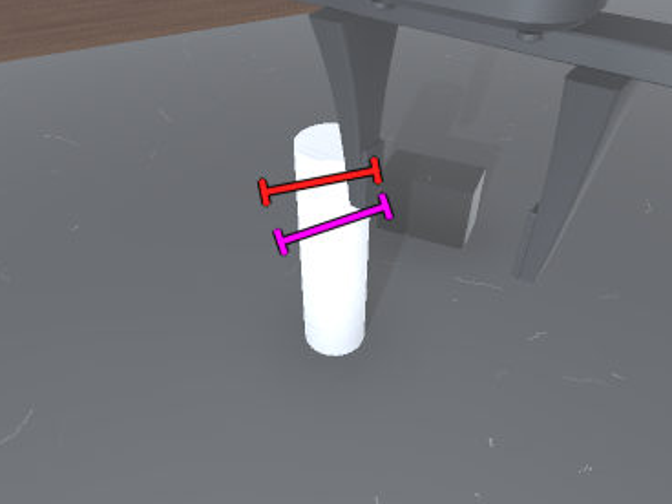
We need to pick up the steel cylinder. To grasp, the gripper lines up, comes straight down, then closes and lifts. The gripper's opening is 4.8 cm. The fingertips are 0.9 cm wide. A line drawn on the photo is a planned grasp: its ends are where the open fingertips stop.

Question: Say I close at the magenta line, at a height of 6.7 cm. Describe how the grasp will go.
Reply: It's held firmly, and lifts cleanly.
